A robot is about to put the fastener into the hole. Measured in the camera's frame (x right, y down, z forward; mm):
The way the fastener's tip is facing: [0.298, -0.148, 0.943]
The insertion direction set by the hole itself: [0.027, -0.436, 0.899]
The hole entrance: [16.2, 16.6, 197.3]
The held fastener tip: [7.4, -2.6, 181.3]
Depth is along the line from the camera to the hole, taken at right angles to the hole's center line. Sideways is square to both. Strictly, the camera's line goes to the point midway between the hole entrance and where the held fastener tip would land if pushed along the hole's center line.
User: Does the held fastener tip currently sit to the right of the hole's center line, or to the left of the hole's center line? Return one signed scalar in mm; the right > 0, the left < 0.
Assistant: -7
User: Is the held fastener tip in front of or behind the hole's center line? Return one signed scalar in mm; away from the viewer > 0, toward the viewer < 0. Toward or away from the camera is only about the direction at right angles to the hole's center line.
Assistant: -25
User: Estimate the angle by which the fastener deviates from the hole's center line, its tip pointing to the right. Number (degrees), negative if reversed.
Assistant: 14
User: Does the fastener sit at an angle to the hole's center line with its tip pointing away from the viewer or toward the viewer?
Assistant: away
